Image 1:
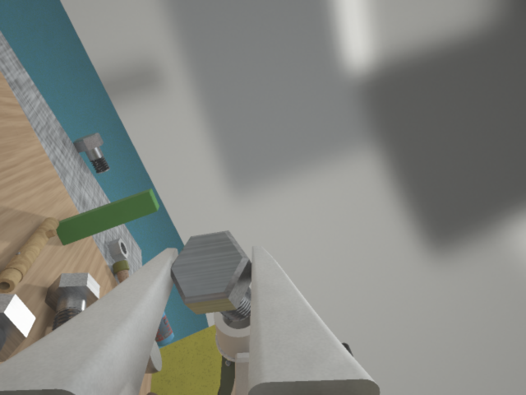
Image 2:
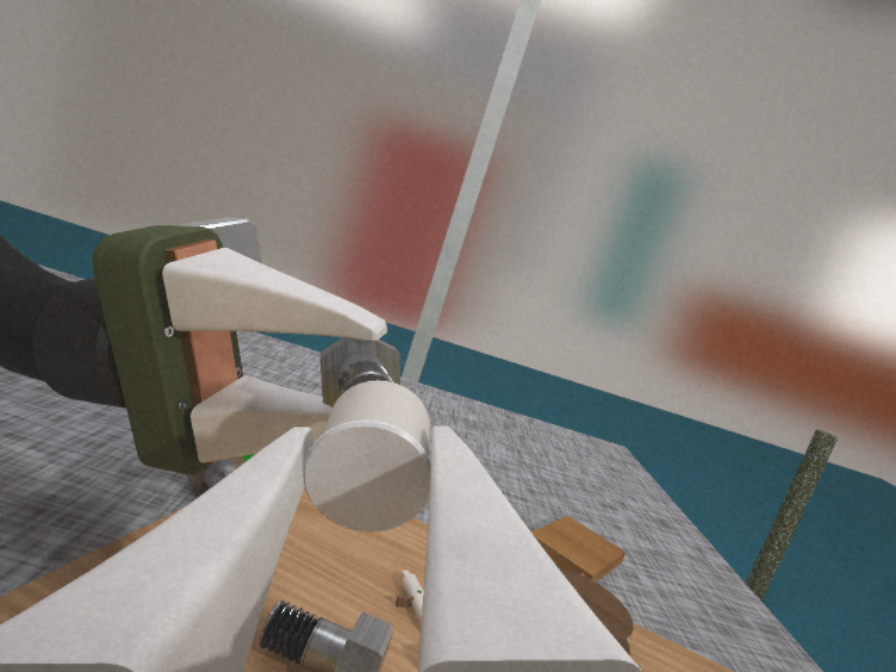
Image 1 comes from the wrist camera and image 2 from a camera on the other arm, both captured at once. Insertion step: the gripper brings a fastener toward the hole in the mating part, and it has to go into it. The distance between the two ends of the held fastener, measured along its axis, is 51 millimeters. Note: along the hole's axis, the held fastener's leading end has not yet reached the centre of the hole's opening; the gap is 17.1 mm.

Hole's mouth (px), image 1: [239, 312]
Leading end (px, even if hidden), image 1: [237, 303]
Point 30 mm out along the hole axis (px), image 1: [236, 280]
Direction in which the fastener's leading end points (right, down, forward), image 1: [0.20, 0.60, 0.78]
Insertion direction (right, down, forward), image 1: [0.01, 0.78, 0.62]
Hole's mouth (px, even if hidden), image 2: [380, 425]
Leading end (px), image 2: [370, 400]
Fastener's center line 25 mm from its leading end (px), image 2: [363, 383]
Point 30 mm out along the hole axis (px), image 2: [389, 383]
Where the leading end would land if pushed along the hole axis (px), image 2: [362, 425]
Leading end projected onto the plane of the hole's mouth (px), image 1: [239, 320]

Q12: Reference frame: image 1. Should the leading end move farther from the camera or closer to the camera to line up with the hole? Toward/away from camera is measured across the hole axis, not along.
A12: Farther

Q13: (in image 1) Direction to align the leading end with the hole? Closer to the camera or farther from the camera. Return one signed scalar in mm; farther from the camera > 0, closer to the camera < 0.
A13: +5.2

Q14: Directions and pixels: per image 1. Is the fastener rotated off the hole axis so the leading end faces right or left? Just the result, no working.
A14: Right

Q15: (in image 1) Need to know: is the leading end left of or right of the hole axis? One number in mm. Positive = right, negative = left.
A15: -0.6

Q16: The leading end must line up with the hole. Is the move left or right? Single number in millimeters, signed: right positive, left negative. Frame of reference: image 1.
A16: +0.6

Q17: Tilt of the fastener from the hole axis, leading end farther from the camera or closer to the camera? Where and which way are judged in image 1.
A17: Farther

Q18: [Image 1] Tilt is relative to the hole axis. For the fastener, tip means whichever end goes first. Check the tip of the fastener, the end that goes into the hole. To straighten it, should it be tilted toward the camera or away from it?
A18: Toward the camera
